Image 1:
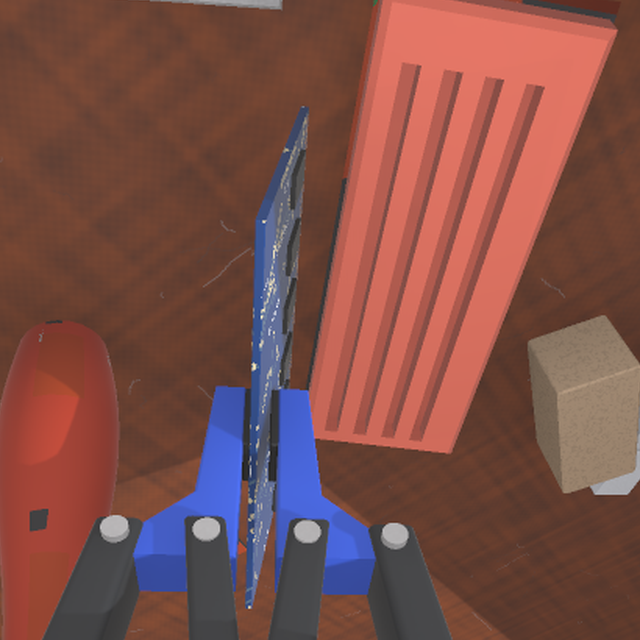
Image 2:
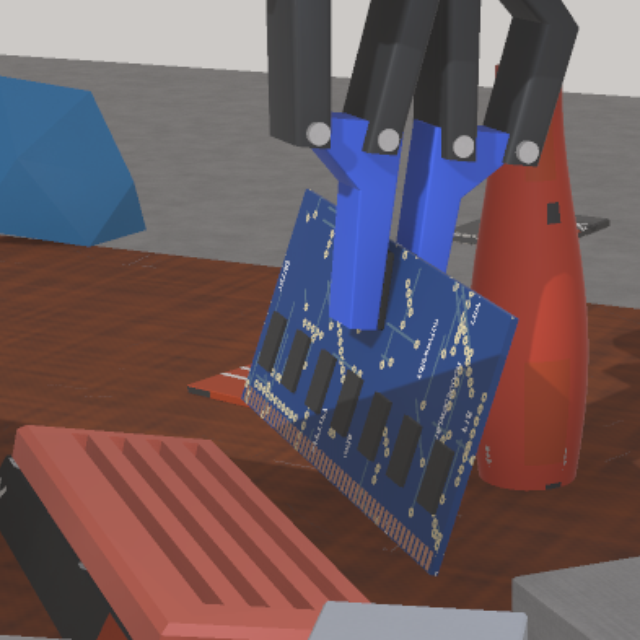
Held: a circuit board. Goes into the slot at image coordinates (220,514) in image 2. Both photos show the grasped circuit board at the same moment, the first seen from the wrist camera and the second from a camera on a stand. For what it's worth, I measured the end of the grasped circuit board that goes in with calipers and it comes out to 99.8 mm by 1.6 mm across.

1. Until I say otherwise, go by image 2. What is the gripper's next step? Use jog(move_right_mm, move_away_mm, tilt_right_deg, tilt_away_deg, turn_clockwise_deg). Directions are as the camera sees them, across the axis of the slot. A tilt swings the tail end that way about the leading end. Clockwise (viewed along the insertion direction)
jog(-20.2, -16.9, -7, 0, 4)
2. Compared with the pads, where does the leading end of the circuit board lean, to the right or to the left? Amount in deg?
Left, 9°
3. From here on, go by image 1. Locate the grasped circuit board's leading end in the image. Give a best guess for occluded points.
(290, 319)
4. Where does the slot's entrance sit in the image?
(397, 288)
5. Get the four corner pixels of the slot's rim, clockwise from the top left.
(443, 72), (462, 75), (366, 433), (353, 432)
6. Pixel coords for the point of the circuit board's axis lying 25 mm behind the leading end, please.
(274, 381)
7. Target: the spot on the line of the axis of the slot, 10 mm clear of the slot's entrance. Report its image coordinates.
(399, 312)
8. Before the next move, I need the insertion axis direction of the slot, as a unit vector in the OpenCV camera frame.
[0.00, -0.72, 0.69]
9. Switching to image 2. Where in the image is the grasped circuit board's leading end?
(328, 478)
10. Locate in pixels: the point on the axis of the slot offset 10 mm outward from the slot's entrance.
(229, 465)
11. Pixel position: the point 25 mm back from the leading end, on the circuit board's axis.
(364, 363)
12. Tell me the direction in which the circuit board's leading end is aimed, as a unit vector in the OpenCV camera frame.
[-0.29, 0.95, 0.06]
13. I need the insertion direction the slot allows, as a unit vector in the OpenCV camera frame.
[-0.18, 0.98, 0.07]
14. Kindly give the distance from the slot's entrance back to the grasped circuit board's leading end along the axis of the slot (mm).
6.5 mm
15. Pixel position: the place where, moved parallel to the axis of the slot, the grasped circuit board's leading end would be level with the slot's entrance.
(323, 509)
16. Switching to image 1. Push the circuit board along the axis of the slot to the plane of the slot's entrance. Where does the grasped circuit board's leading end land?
(291, 303)
